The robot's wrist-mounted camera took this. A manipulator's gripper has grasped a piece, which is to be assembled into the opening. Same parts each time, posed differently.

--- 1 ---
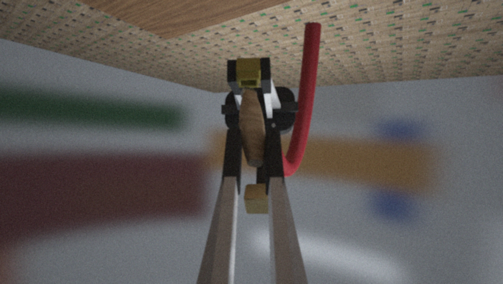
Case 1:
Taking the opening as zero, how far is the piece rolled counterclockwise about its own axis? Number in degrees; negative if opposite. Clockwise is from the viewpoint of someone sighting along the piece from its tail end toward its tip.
-24
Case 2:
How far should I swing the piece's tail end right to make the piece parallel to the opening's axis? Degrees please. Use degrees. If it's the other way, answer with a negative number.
-4

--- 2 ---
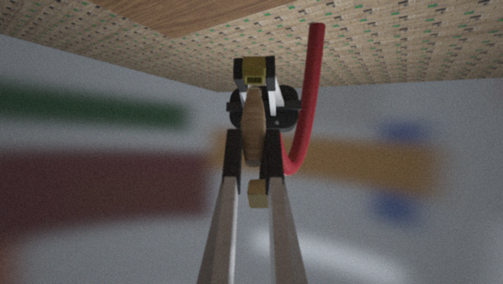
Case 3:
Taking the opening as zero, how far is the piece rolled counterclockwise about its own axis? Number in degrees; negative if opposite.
0
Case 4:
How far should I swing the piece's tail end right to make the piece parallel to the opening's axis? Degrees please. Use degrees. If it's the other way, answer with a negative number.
0

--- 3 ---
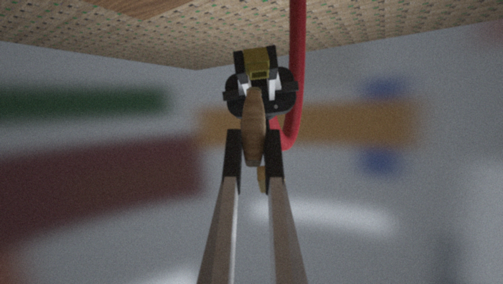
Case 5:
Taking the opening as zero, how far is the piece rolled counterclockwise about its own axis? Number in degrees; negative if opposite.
-2
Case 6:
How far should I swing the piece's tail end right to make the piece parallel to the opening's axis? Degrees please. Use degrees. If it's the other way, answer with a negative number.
7

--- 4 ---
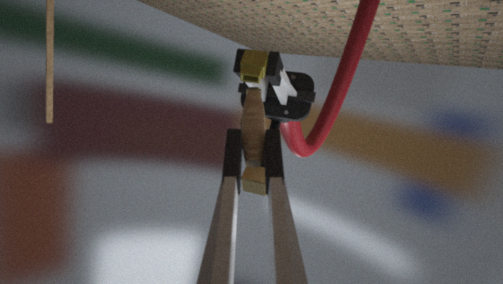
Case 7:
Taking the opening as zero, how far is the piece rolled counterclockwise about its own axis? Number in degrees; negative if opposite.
0
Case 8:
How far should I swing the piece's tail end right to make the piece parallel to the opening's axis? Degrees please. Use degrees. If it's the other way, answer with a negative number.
-10

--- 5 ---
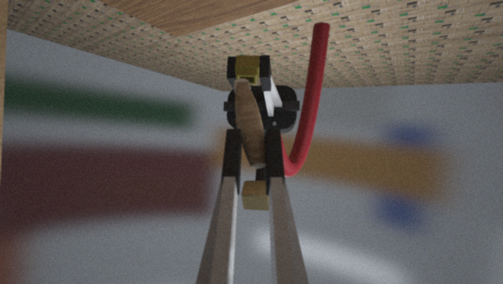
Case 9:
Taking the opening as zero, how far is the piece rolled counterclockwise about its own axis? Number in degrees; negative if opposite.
-3
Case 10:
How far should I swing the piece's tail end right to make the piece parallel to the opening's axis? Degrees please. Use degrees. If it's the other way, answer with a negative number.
-14

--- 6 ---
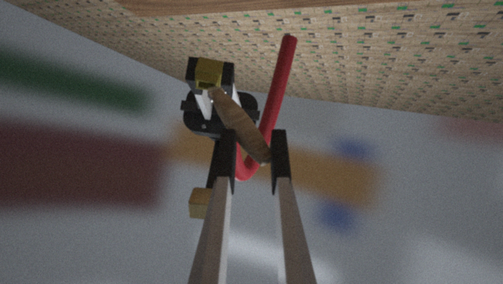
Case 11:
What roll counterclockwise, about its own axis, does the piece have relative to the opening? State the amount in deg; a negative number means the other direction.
6
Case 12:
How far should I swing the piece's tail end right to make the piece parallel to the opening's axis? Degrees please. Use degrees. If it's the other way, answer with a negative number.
-35

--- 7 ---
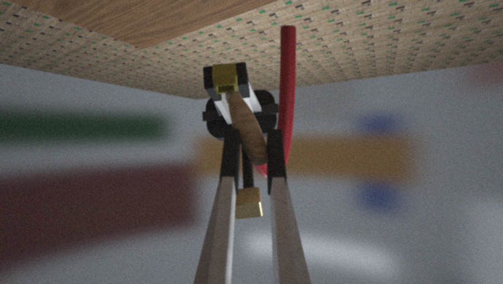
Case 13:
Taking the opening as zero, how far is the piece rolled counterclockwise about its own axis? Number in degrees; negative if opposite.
-9
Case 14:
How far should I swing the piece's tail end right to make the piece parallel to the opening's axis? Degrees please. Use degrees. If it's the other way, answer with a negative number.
-12

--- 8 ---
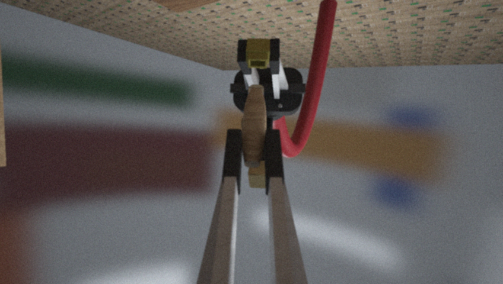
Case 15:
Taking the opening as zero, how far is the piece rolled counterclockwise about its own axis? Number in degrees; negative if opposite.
1
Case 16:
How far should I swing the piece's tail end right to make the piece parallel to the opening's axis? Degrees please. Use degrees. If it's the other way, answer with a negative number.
0
